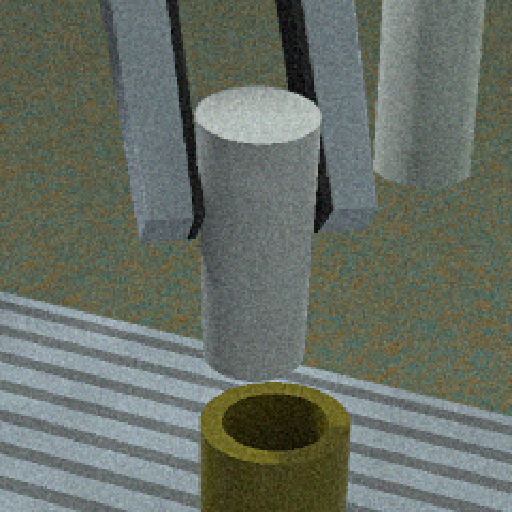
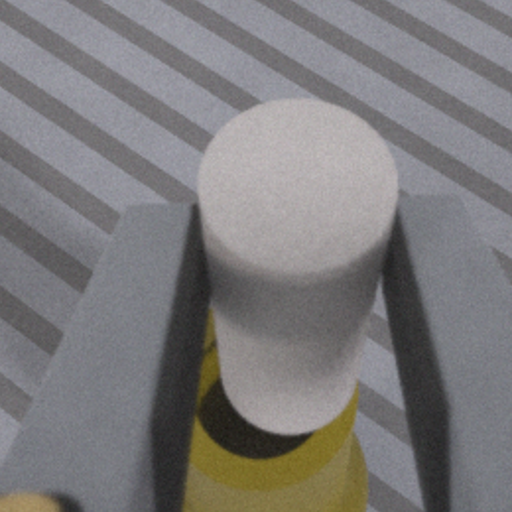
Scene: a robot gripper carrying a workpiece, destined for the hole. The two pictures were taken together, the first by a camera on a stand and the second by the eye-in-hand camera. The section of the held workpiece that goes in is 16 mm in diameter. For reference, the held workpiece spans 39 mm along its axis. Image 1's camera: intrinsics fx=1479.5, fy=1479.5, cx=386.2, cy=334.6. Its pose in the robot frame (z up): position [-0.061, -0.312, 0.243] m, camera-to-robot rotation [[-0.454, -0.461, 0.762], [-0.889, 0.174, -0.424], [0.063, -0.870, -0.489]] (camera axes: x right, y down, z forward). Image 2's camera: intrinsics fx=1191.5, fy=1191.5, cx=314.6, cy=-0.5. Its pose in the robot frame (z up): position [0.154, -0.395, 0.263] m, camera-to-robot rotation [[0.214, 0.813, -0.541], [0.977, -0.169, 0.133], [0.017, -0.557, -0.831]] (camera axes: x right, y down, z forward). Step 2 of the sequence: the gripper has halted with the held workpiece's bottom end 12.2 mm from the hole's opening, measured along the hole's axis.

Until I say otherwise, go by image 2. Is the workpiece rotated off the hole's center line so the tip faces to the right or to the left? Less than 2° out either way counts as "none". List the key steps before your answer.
Tip at [289, 365]
30 mm back along its center line: [295, 234]
If it were straight, that would be at [289, 263]
The difference has a component of 7.9 px to the right
At about 11.15 px/mm, that's 7.9 / 11.15 = 0.7 mm
Its tail end leans asin(0.7 / 30) = 1° that way, so its tip points to the left
=> none
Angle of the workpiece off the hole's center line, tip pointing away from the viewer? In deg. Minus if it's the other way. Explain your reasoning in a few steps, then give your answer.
If it were straight, the workpiece would be seen about 17° from end-on
It's seen about 22° from end-on
Its tail end leans 22 - 17 = 5° away from the viewer, so its tip points toward the viewer
=> -5
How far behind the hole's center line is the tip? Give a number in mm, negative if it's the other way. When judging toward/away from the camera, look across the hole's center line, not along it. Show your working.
Image 2: tip at [289, 365], hole at [261, 387]
Image 1: tip at [253, 351], hole at [275, 421]
Let g be the gap along the axis, d the offset away from image 2's camera, and s the offset to the right in image 2
s ≈ 3.4 mm
In image 2 it looks 2.0 mm out along the axis: 0.27 g + 0.96 d - 0.04 s = 2.0
In image 1 it looks 10.4 mm out along the axis: 0.84 g - 0.52 d - 0.14 s = 10.4
Solving: g = 12.2 mm, d = -1.2 mm
=> -1.2
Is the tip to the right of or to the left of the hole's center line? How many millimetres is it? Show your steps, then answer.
Tip at [289, 365], hole at [261, 387]
Gap along the axis ≈ 12.2 mm
Pushed straight in, it lands at [289, 396]
Its miss has a component of 28.6 px to the right
Scale that way ≈ 8.44 px/mm
Offset = 28.6 / 8.44 = 3.4 mm
=> Right, 3.4 mm
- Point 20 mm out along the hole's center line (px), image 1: [278, 307]
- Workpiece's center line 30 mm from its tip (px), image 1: [257, 174]
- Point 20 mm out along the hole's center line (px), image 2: [257, 333]
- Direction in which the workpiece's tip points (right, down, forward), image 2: [-0.03, 0.63, 0.77]
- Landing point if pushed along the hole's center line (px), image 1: [252, 419]
